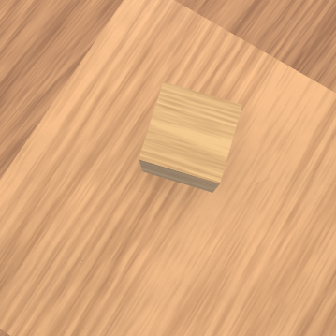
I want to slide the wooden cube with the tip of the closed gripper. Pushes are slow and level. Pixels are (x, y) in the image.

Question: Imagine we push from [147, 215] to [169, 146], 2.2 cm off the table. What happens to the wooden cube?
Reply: It slides, and turns clockwise by about 30° (seen from above).
